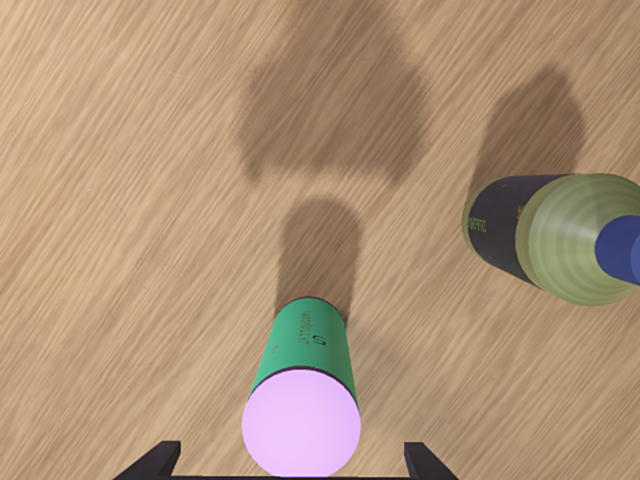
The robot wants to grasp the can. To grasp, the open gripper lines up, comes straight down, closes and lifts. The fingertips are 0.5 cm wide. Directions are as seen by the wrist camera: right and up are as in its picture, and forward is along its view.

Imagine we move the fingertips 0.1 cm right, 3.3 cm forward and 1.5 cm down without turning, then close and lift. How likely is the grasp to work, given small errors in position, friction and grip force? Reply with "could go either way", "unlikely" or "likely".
unlikely

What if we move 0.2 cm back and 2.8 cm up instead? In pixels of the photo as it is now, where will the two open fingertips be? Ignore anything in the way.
(179, 369) and (404, 370)
